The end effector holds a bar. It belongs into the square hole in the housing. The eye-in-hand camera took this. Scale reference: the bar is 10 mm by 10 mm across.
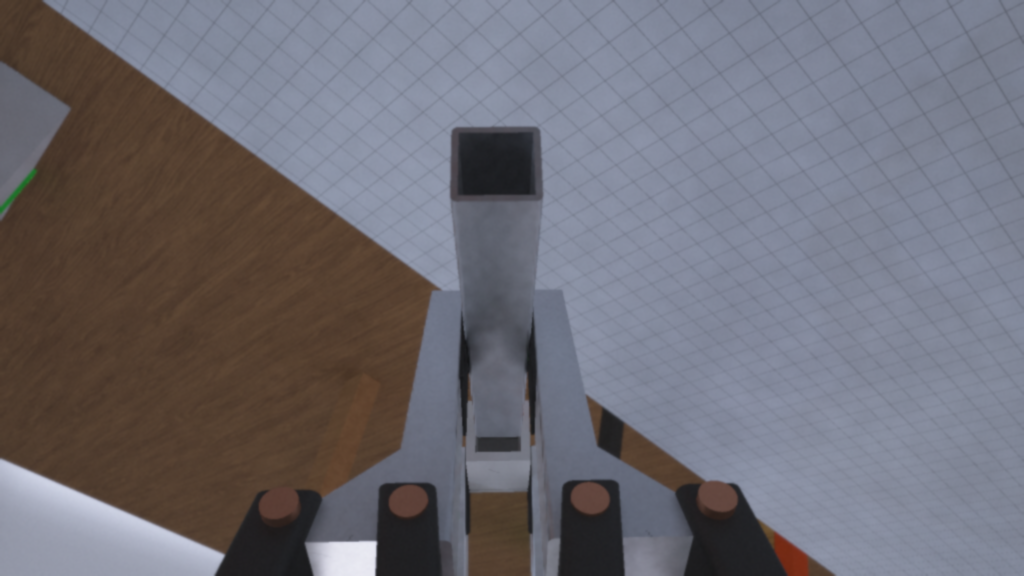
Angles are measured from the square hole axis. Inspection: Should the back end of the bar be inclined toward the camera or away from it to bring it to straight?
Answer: The back end should be inclined 5° away from the camera.
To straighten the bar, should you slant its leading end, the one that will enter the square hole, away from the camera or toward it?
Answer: toward
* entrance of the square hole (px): [497, 430]
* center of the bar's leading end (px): [498, 414]
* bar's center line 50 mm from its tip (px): [497, 319]
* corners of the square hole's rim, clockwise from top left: [475, 409], [519, 408], [521, 451], [475, 452]
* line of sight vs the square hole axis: 21 degrees
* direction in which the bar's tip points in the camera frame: [-0.01, 0.45, 0.89]
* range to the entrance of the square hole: 17.5 cm
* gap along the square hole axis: 9.6 mm
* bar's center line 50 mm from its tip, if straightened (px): [496, 296]
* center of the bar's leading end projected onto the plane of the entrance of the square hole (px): [498, 430]
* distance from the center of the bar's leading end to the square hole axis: 0.1 mm
